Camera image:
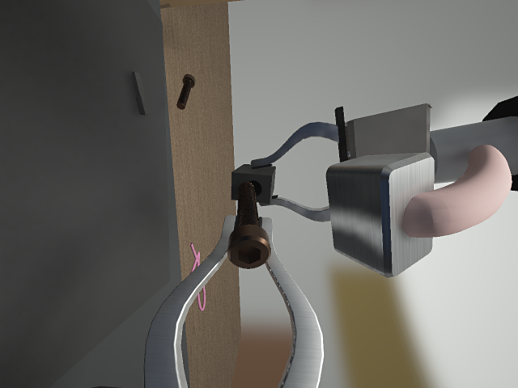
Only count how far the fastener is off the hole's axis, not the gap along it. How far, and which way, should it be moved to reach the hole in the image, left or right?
6.2 mm right

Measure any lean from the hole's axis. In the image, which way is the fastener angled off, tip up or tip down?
Tip up

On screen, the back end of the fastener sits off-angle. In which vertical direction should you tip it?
Up

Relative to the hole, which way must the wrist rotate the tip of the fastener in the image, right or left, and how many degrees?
Right, 13 degrees
